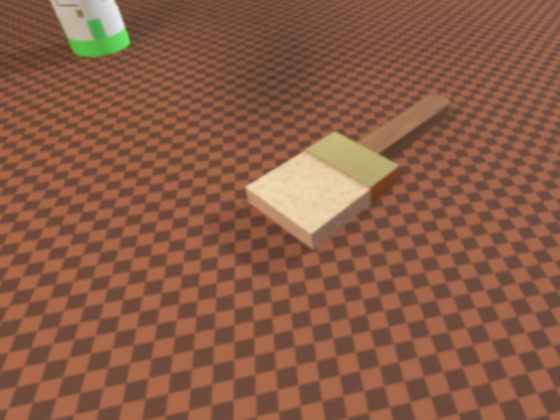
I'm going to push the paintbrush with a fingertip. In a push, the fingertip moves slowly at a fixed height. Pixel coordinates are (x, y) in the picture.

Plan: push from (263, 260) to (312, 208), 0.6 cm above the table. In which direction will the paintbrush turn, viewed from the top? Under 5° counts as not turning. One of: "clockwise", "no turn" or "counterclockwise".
no turn
